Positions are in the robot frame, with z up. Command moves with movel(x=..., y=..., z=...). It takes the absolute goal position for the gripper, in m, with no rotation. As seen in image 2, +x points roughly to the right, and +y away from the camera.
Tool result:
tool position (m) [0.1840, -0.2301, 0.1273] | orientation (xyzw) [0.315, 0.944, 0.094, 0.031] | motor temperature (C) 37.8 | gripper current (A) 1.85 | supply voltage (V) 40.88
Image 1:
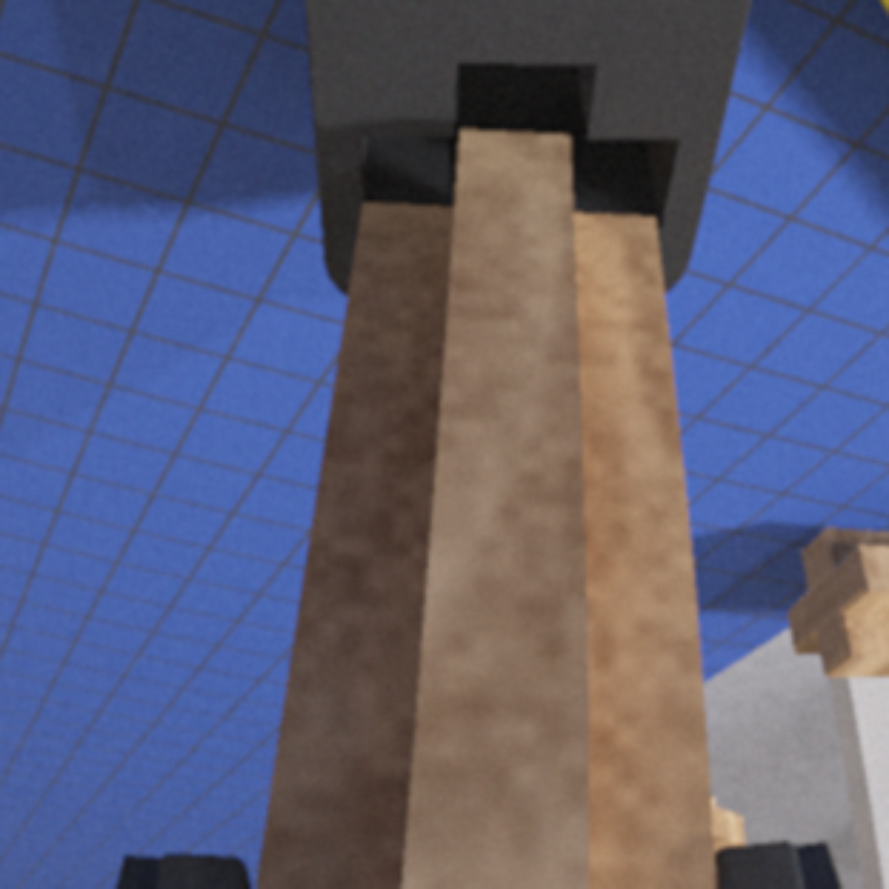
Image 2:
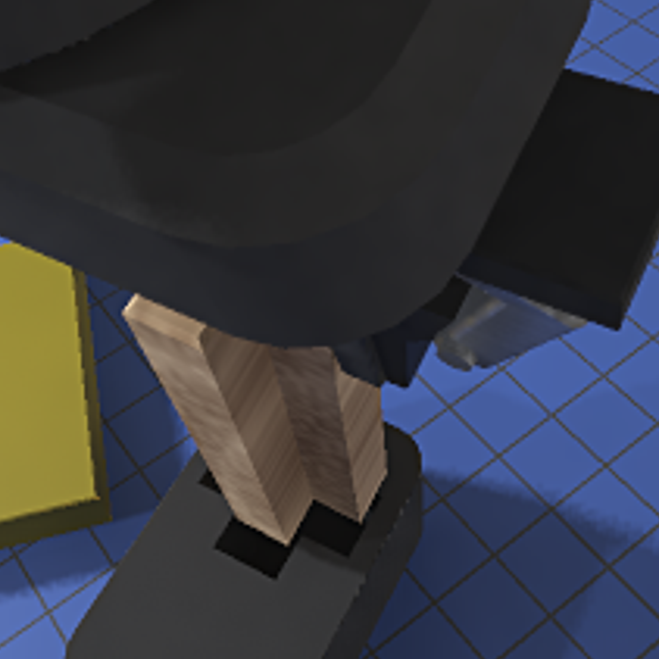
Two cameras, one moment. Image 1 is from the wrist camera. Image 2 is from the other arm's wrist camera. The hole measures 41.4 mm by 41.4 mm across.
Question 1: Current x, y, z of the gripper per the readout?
[0.1840, -0.2301, 0.1273]
